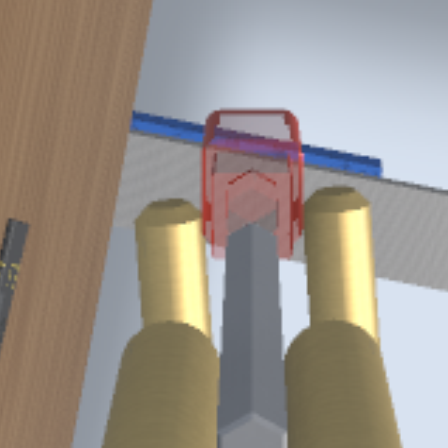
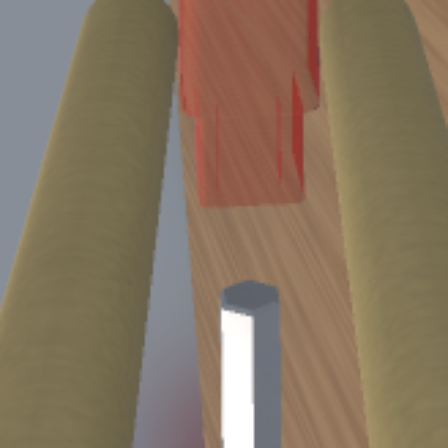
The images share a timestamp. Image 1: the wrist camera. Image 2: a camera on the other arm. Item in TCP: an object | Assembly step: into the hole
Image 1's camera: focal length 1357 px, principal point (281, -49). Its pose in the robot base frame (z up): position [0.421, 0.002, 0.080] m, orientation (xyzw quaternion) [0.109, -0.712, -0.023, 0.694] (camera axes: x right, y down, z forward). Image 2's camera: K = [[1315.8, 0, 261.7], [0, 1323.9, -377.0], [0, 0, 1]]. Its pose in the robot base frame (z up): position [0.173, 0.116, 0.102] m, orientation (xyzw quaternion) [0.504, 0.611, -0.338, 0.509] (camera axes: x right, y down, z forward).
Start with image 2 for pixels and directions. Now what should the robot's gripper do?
It's lined up and straight, so guide it straight in.
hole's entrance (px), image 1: (251, 216)
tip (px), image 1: (251, 248)
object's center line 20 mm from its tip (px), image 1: (251, 322)
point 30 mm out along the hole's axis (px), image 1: (251, 318)
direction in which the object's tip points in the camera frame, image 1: [-0.02, -0.13, 0.99]
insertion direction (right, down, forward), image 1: [-0.02, -0.13, 0.99]
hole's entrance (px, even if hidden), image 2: (248, 179)
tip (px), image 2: (249, 294)
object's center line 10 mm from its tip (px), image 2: (250, 398)
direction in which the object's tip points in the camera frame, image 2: [-0.01, -1.00, -0.03]
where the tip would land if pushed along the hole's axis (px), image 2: (248, 179)
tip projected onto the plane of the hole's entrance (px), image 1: (251, 216)
